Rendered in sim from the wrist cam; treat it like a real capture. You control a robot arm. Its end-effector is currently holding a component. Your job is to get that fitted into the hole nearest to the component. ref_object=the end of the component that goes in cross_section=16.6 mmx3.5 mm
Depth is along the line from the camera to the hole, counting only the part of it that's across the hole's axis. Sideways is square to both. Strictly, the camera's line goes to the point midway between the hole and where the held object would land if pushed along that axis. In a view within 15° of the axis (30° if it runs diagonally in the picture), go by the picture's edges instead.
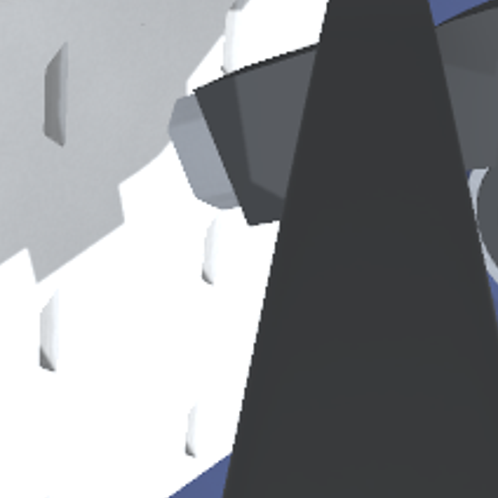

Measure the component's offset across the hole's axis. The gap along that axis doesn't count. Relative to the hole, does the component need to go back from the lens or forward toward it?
Forward toward the lens, 3.6 mm.
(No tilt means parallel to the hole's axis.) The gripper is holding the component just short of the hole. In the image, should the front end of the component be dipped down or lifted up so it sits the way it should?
up
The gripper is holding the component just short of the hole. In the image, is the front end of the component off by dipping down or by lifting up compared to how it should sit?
down
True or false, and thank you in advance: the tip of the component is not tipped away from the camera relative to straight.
False
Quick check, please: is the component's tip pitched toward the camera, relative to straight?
No
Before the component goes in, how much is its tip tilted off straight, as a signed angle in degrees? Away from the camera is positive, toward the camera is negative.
+23.6°
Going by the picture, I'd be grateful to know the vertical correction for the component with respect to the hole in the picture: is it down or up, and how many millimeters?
Down, 2.0 mm
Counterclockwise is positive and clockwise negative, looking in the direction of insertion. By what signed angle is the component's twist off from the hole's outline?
+3.3°
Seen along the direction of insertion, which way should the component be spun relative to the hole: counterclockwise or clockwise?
It should be spun clockwise.
